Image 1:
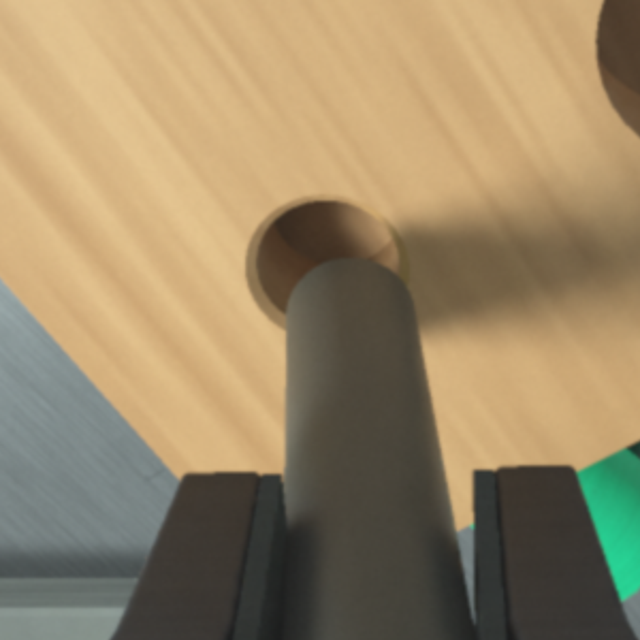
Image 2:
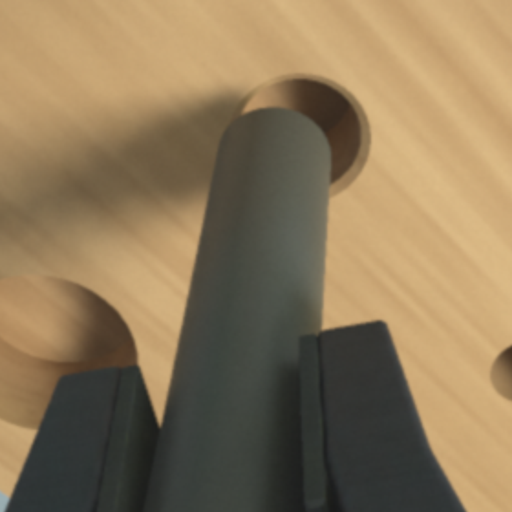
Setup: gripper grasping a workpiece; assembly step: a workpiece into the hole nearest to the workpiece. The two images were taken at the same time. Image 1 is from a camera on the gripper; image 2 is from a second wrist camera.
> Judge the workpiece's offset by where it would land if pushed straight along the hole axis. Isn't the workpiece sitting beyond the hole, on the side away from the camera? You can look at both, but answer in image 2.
No
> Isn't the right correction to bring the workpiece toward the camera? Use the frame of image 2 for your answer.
No
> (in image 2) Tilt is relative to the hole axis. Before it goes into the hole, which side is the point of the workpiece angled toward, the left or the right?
It's angled toward the right.
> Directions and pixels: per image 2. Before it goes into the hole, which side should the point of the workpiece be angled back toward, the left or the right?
It should be angled back toward the left.
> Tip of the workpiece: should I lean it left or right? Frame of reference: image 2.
Left.
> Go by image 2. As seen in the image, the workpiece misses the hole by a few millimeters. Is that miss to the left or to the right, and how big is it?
To the left, 3 mm
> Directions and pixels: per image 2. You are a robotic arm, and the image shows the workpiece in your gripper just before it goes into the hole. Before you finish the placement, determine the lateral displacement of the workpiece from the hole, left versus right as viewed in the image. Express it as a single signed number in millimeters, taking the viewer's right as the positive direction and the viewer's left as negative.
-3 mm
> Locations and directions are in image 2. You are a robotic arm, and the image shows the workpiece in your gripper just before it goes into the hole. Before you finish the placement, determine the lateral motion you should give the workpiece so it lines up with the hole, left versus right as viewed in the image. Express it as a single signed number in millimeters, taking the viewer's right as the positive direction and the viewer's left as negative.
+3 mm
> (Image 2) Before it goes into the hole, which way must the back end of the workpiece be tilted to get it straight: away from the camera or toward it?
The back end must be tilted 5° toward the camera.
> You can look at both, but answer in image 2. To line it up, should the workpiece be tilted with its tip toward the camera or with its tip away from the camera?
Tilt it 5° with its tip away from the camera.
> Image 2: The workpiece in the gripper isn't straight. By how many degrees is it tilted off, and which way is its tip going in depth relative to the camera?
5°, tip toward the camera
